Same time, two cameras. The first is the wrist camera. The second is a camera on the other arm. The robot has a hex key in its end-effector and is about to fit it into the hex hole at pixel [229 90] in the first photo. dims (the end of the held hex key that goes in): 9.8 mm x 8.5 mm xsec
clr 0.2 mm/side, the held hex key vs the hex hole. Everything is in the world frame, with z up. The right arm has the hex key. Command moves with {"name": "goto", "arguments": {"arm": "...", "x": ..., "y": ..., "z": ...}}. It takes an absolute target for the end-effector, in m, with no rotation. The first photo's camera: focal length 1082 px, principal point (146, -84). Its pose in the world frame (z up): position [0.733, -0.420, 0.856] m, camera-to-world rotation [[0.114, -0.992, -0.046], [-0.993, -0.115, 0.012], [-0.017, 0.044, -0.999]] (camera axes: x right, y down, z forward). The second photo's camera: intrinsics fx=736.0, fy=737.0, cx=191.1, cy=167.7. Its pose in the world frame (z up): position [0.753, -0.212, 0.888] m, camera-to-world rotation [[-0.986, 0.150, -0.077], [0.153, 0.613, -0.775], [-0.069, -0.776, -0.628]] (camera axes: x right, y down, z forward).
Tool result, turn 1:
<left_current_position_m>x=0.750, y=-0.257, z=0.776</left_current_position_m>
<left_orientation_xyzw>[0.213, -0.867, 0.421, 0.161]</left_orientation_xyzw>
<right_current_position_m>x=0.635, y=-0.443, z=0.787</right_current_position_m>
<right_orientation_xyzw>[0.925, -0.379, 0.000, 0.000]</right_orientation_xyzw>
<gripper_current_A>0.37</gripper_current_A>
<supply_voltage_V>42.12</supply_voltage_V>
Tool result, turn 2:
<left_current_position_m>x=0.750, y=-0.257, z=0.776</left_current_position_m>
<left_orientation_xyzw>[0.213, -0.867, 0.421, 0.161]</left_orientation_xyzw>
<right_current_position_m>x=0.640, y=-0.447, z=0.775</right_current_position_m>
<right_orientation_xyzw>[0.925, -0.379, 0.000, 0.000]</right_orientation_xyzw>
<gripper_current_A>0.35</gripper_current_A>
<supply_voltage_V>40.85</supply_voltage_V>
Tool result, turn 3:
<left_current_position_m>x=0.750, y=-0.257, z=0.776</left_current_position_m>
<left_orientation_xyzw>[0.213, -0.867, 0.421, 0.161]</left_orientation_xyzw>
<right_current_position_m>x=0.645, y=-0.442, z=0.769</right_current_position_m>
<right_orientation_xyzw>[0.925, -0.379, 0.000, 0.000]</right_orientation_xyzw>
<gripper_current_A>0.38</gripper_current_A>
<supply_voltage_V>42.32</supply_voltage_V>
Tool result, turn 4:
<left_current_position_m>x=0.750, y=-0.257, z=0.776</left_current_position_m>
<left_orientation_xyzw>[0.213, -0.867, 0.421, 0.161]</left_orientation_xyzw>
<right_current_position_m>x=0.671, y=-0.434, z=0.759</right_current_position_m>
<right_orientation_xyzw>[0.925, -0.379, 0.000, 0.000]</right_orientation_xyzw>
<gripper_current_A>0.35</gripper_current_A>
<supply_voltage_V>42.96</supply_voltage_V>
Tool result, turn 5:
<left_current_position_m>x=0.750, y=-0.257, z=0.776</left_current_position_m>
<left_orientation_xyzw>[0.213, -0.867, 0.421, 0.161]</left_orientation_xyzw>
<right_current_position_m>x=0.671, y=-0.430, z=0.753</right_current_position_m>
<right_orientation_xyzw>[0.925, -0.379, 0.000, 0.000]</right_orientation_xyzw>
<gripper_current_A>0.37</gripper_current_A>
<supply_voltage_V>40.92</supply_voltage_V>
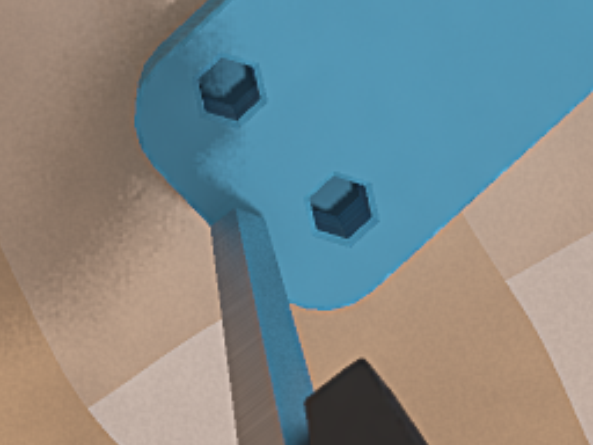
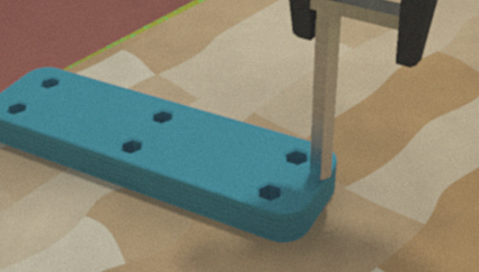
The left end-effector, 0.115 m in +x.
{"name": "goto", "arguments": {"arm": "left", "x": 0.865, "y": -0.257, "z": 0.776}}
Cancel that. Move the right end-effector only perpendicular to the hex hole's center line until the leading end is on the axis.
{"name": "goto", "arguments": {"arm": "right", "x": 0.693, "y": -0.426, "z": 0.753}}
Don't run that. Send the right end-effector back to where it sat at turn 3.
{"name": "goto", "arguments": {"arm": "right", "x": 0.645, "y": -0.442, "z": 0.769}}
